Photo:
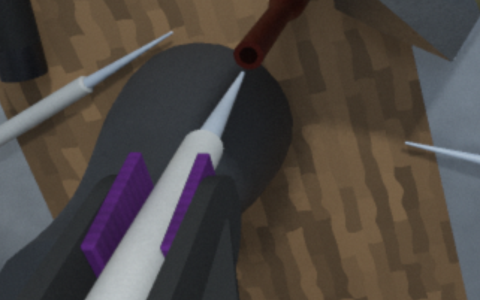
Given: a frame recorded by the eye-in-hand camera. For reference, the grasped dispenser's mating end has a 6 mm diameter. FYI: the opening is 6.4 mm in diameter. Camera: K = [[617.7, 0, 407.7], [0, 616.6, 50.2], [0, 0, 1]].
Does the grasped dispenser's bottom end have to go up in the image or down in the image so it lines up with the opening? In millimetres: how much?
0 mm
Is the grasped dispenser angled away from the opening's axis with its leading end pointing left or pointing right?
left
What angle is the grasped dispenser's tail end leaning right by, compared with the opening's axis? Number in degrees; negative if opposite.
+4.5
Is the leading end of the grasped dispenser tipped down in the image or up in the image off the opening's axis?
down
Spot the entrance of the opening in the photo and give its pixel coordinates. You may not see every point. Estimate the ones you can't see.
[248, 55]
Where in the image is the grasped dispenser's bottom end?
[242, 73]
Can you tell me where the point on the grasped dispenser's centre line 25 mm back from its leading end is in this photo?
[227, 102]
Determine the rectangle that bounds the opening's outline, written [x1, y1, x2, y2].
[239, 46, 257, 64]
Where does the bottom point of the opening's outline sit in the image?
[249, 64]
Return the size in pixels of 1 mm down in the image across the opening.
2.7
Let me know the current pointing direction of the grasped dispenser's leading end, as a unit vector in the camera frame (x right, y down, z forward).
[-0.08, -0.29, 0.95]
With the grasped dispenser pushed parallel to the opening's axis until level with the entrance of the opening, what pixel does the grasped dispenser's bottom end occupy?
[254, 56]
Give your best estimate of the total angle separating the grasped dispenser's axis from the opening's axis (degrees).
4.8
